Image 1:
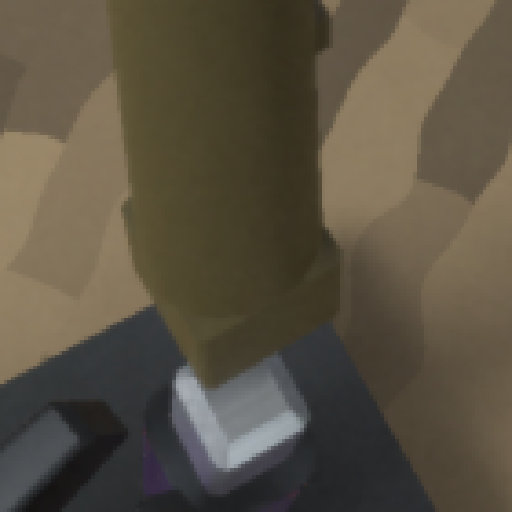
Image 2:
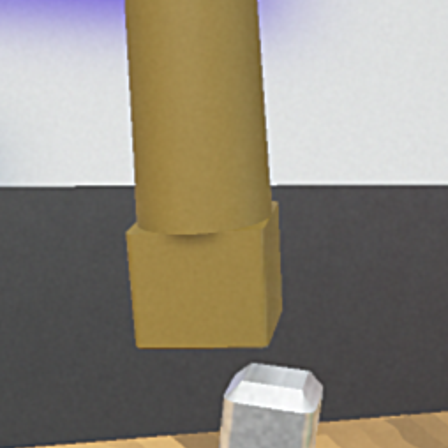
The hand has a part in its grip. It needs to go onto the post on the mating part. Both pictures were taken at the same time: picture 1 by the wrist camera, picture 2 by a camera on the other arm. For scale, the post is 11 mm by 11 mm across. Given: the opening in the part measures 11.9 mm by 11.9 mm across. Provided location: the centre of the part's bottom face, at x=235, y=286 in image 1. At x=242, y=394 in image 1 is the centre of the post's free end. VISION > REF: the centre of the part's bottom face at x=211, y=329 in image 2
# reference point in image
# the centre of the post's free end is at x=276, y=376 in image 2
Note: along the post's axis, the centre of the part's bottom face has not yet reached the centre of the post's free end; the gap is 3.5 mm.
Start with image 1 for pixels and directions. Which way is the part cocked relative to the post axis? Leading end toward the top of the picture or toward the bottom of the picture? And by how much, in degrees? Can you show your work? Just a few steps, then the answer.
Leading end at x=235, y=286
50 mm back along its center line: x=214, y=41
If it were straight, that would be at x=273, y=115
The difference has a component of 76.2 px toward the top of the picture
At about 12.38 px/mm, that's 76.2 / 12.38 = 6.2 mm
Its back end leans asin(6.2 / 50) = 7° that way, so its leading end points toward the bottom of the picture
Answer: 7° down

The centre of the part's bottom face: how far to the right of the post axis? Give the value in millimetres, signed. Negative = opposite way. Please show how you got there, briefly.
Leading end at x=235, y=286, post at x=242, y=394
Gap along the axis ≈ 3.5 mm
Pushed straight on, it lands at x=233, y=295
Its miss has a component of 8.1 px to the left
Scale that way ≈ 9.66 px/mm
Offset = 8.1 / 9.66 = 0.8 mm
Answer: -0.8

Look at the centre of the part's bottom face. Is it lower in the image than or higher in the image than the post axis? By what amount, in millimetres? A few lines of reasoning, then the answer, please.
Leading end at x=235, y=286, post at x=242, y=394
Gap along the axis ≈ 3.5 mm
Pushed straight on, it lands at x=233, y=295
Its miss has a component of 98.9 px toward the top of the picture
Scale that way ≈ 9.98 px/mm
Offset = 98.9 / 9.98 = 9.9 mm
Answer: 9.9 mm higher

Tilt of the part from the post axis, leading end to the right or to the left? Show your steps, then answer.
Leading end at x=235, y=286
50 mm back along its center line: x=214, y=41
If it were straight, that would be at x=273, y=115
The difference has a component of 58.0 px to the left
At about 13.12 px/mm, that's 58.0 / 13.12 = 4.4 mm
Its back end leans asin(4.4 / 50) = 5° that way, so its leading end points to the right
Answer: right
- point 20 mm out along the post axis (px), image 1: x=256, y=350
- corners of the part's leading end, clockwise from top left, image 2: x=161, y=311, x=283, y=309, x=268, y=349, x=134, y=350
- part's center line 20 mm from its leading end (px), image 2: x=201, y=166
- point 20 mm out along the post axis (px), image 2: x=296, y=212
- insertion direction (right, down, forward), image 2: [-0.07, 0.92, 0.39]
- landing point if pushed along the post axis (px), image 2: x=209, y=355

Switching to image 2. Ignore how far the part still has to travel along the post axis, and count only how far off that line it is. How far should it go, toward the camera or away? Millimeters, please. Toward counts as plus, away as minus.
+5.1 mm
